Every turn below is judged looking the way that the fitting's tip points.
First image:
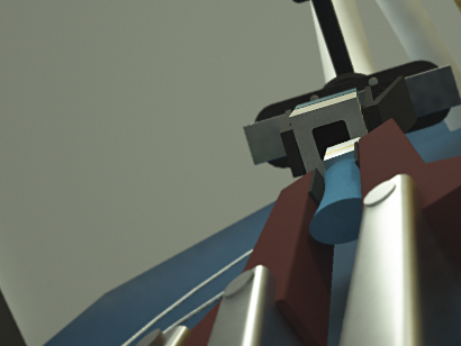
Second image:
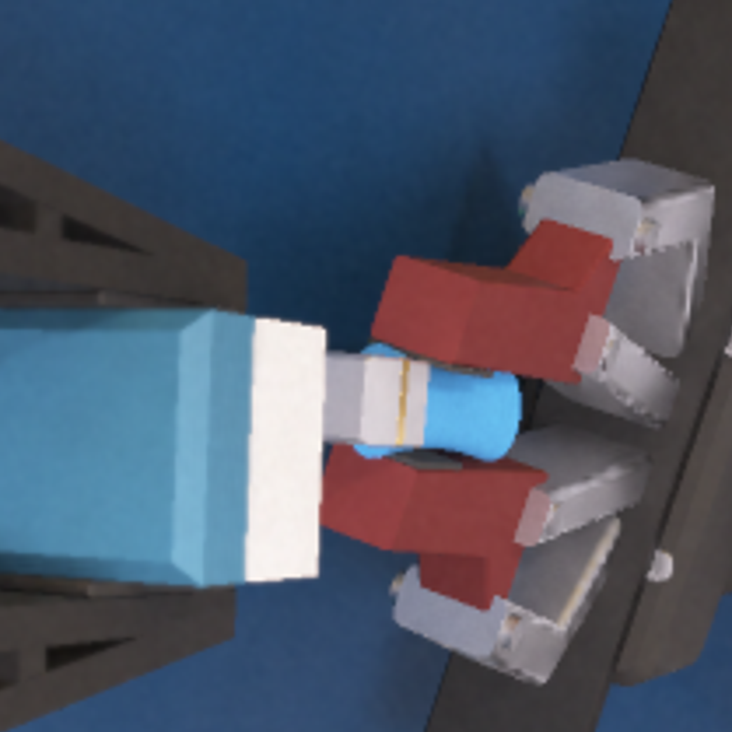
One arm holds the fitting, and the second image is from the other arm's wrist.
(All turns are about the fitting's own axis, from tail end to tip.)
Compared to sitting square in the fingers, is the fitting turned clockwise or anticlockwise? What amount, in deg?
Clockwise, 14°
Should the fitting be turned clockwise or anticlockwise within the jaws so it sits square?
Anticlockwise
